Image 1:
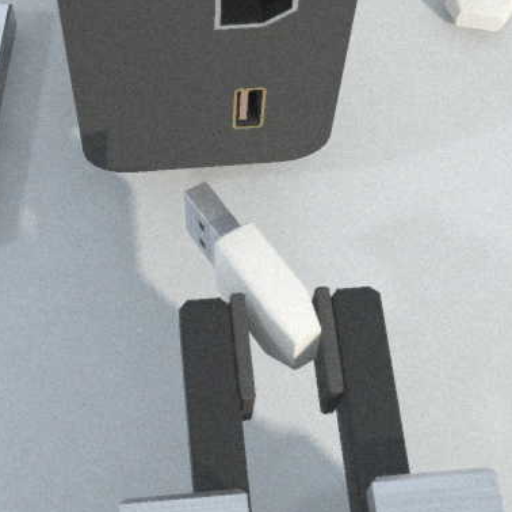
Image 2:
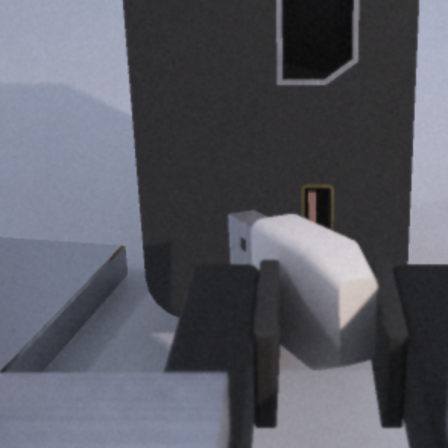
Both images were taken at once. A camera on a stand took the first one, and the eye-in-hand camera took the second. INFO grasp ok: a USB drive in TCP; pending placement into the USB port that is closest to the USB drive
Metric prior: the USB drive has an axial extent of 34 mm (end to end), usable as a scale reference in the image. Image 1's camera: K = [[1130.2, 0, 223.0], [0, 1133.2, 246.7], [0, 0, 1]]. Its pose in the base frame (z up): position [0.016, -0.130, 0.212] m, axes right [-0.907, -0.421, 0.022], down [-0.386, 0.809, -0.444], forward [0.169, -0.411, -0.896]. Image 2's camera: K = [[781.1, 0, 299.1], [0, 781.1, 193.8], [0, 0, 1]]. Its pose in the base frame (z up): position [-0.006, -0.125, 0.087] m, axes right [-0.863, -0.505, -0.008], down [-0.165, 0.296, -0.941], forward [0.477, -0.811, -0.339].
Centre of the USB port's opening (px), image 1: [248, 108]
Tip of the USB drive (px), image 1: [195, 206]
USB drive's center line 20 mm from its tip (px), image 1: [259, 288]
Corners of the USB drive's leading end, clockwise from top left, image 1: [183, 191], [205, 179], [207, 220], [186, 231]
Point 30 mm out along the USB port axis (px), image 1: [266, 252]
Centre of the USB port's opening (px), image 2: [317, 219]
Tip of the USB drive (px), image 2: [243, 249]
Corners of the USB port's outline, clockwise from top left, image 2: [304, 187], [330, 187], [330, 250], [304, 250]
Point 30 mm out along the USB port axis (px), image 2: [321, 296]
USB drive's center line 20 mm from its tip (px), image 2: [303, 287]
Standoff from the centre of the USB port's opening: 21.8 mm
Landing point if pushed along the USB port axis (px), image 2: [251, 200]
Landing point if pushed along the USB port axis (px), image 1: [185, 101]
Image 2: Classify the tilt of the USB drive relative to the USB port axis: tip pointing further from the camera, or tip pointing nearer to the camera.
Further
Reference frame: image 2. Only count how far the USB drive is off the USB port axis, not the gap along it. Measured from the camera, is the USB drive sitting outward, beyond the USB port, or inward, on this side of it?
Inward
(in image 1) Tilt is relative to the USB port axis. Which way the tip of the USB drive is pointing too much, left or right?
It points too much to the left.
